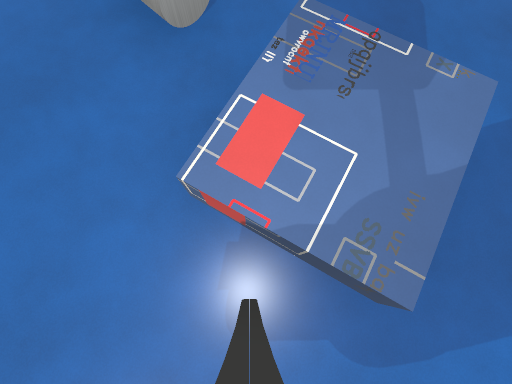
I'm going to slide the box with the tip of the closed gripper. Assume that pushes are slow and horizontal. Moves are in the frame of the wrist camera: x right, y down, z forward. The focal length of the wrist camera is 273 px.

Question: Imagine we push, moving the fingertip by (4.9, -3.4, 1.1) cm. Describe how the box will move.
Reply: It slides, and turns counterclockwise by about 15° (seen from above).
